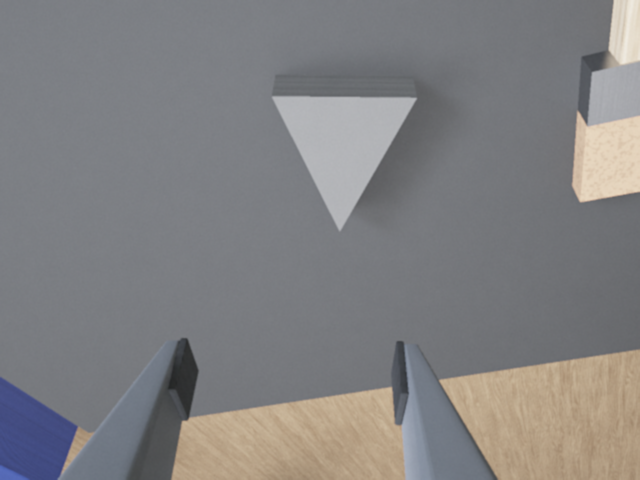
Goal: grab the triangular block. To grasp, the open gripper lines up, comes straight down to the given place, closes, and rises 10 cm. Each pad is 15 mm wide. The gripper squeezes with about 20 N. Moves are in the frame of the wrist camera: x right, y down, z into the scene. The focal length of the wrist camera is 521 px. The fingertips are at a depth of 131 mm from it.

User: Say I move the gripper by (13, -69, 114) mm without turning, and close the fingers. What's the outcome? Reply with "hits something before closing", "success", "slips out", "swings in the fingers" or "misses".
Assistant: success

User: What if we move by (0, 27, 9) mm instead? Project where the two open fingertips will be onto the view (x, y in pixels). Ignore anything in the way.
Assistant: (202, 445) and (388, 448)

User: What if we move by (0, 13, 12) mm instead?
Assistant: (204, 390) and (387, 394)

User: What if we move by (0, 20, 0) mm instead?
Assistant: (193, 433) and (393, 437)

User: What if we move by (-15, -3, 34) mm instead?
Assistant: (172, 320) and (330, 323)
